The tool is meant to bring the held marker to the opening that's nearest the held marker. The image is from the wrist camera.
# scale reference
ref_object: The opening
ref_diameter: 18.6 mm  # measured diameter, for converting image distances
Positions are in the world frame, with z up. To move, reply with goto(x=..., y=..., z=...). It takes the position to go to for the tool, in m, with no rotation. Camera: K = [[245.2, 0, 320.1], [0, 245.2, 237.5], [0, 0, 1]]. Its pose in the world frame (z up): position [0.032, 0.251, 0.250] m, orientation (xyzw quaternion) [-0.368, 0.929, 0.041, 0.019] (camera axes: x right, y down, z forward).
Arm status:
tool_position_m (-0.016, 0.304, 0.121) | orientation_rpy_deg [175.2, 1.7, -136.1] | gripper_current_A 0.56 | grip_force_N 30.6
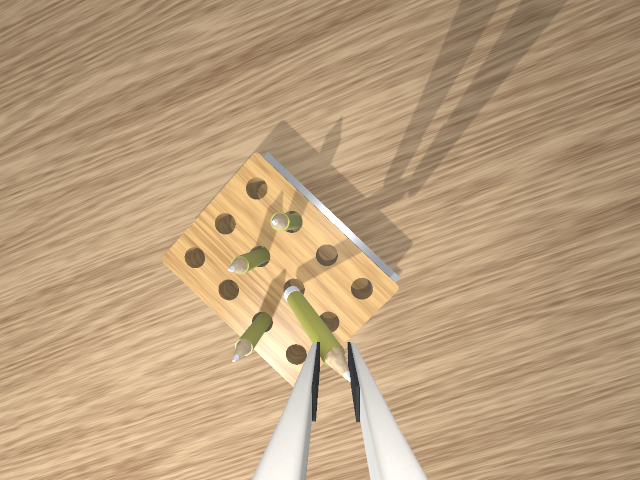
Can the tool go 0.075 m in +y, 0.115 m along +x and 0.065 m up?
goto(x=0.099, y=0.379, z=0.186)
